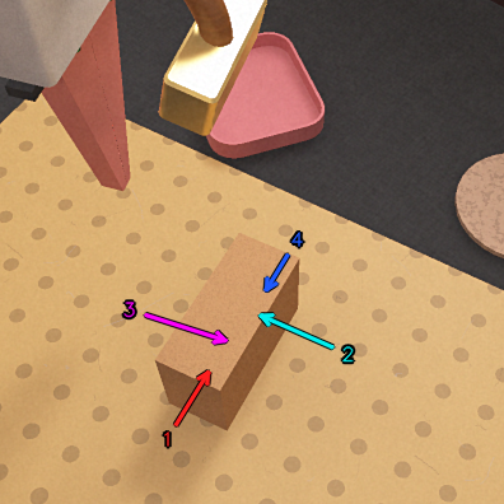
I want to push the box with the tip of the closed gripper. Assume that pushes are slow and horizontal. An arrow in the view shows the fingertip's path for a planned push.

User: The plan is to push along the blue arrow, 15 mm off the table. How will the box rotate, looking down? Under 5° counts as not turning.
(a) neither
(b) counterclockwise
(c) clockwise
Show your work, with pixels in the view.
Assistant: The push goes from [287, 255] to [266, 289].
In the view, it goes mostly down.
The center of mass is at [233, 331]. Projected to the push's height, it's at [234, 342].
The push's line passes through the center of mass.
Pushing down, through the center of mass, slides it with almost no turn.
Answer: a
